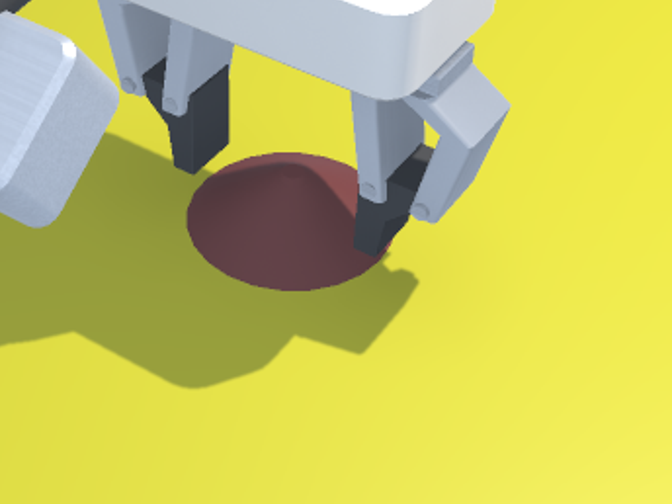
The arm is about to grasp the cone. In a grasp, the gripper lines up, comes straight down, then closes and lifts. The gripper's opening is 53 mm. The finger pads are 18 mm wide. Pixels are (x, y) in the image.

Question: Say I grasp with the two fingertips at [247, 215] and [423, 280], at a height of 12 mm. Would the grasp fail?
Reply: Yes.
